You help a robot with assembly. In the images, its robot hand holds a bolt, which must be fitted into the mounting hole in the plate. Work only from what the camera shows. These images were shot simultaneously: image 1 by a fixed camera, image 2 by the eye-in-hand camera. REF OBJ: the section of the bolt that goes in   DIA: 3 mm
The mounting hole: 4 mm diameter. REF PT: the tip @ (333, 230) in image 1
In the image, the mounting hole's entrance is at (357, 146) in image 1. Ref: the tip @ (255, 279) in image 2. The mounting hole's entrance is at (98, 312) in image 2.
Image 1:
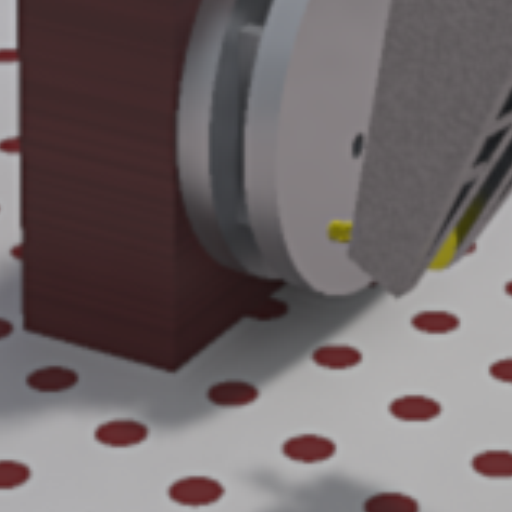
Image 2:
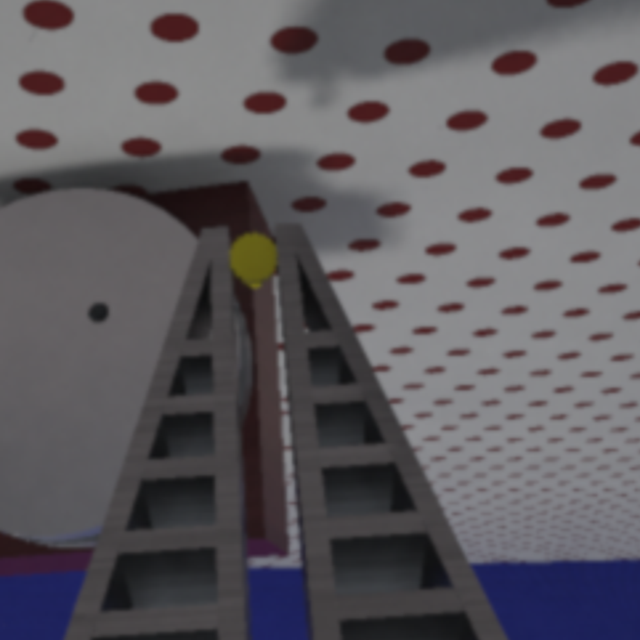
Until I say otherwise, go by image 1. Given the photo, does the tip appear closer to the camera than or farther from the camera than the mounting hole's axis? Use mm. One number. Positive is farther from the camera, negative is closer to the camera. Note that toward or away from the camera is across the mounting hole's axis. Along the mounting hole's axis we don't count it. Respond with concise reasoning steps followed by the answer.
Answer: Image 1: tip at (333, 230), mounting hole at (357, 146)
Image 2: tip at (255, 279), mounting hole at (98, 312)
Let g be the gap along the axis, d the offset away from image 1's camera, and s the offset downward in image 1
s ≈ 12.6 mm
In image 1 it looks -0.5 mm out along the axis: 0.9 g + 0.43 d - 0.01 s = -0.5
In image 2 it looks -13.9 mm out along the axis: 0.46 g + 0.83 d + 0.31 s = -13.9
Solving: g = 13.4 mm, d = -28.9 mm
Answer: -28.9
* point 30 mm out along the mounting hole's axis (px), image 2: (34, 248)
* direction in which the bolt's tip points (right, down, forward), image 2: [0.00, 0.12, 0.99]
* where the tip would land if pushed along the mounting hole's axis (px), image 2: (269, 305)
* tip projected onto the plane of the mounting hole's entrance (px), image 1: (252, 210)

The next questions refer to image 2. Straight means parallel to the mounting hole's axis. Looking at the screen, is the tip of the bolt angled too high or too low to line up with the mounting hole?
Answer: Too high

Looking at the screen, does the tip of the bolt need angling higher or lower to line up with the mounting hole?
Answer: Lower
